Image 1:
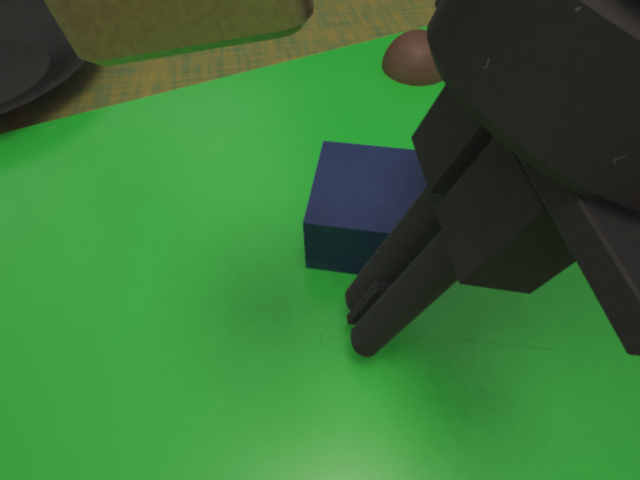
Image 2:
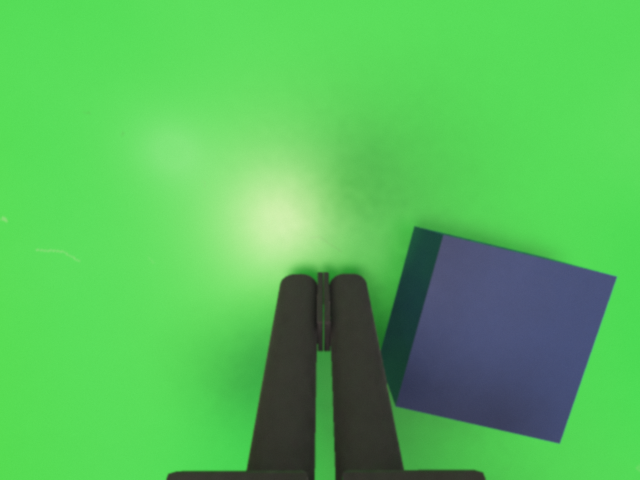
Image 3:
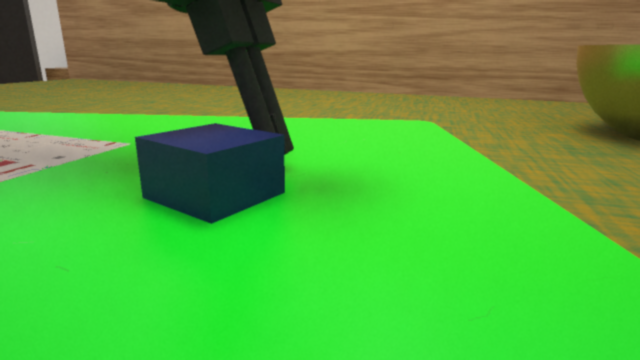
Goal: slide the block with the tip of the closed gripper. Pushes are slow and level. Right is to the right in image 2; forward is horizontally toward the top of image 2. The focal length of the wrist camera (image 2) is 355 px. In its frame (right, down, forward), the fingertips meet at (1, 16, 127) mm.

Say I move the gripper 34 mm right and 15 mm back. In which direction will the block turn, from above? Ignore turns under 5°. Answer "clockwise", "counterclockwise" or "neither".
counterclockwise

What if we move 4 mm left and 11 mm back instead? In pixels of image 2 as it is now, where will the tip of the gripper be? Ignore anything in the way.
(311, 313)

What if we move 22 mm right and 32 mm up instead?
(405, 313)

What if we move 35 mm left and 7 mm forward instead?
(224, 265)

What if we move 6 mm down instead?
(323, 281)

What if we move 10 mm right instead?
(351, 284)

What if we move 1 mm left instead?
(319, 284)
